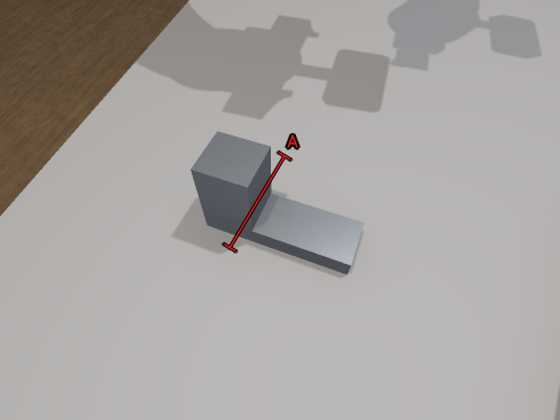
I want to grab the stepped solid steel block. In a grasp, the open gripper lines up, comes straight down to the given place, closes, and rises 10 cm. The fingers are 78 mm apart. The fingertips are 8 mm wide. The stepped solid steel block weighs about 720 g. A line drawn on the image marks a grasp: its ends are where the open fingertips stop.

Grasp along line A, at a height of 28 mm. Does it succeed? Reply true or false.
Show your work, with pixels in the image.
Open fingertips: (229, 247) and (284, 156)
Way in: clear.
The fingers overlap it by 30 mm from their tips.
Width at the pads: 32 mm
Once gripped, the pads press on it head-on.
Weight: about 720 g
Center of mass: (258, 202), 2 mm horizontally from the middle of where it's gripped
The pads can hold that.
Answer: true
